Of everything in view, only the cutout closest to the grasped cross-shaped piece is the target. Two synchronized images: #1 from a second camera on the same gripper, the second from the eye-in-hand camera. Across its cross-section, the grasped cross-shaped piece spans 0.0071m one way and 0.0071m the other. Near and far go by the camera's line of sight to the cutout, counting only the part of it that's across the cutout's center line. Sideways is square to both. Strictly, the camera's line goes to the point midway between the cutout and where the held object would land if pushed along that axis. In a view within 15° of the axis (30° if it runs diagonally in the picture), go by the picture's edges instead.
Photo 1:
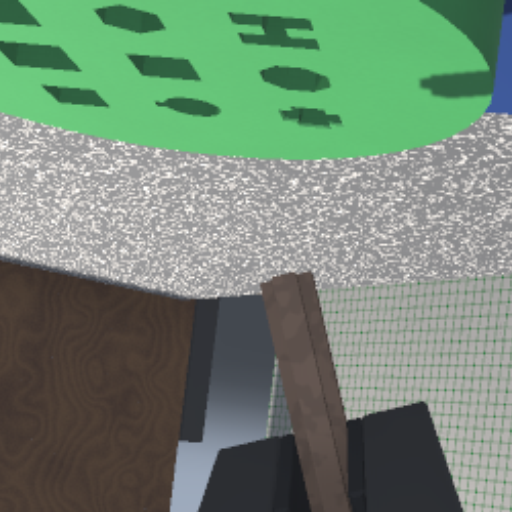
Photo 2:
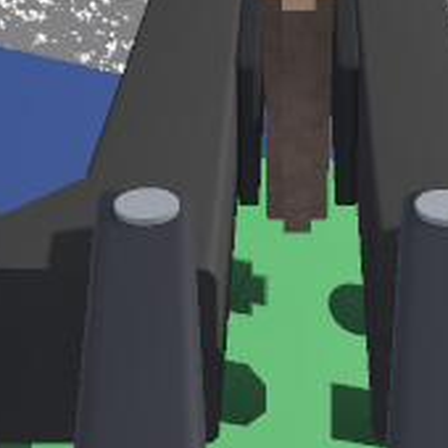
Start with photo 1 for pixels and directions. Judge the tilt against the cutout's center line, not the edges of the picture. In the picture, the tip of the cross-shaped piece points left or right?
left
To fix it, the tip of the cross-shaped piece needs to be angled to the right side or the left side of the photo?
It needs to be angled to the right side.
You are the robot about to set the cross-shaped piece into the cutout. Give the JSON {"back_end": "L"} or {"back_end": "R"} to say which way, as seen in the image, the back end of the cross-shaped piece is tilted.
{"back_end": "R"}
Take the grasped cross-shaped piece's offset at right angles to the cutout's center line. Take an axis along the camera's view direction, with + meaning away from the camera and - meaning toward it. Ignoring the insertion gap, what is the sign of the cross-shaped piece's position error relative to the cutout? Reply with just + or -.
-
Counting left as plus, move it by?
-0.7 mm
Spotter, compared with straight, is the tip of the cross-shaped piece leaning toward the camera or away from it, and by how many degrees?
Away from the camera, 4°
